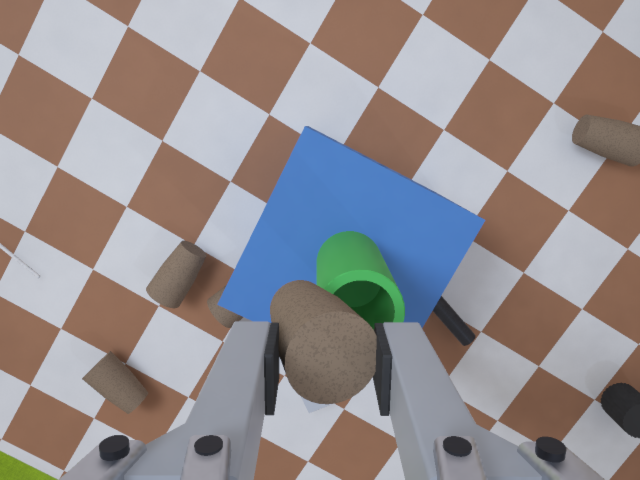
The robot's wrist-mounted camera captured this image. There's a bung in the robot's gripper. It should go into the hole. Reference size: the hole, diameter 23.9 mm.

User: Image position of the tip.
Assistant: (298, 307)

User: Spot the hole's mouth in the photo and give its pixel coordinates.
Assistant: (360, 312)

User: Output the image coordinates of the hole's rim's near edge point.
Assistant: (358, 280)

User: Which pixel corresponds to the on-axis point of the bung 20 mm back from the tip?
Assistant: (314, 330)

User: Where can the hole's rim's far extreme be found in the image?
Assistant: (362, 344)

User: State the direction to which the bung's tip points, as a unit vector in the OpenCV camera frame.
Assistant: [-0.26, -0.20, 0.94]

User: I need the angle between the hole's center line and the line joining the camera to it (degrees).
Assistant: 21

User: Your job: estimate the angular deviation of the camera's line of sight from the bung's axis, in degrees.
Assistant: 23

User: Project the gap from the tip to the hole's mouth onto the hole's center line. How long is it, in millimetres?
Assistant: 13.9 mm

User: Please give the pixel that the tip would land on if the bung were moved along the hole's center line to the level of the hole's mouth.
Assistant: (300, 294)

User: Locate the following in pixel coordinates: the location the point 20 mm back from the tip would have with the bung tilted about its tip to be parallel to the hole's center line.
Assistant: (296, 332)

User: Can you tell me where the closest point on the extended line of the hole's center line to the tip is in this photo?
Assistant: (364, 328)

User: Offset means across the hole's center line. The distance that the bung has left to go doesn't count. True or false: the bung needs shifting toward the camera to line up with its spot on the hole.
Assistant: False

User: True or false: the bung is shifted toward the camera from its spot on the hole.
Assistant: True

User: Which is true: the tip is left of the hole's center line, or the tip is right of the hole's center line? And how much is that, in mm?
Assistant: 20.6 mm left

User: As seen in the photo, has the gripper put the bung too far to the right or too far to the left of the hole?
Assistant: It has put it too far to the left.
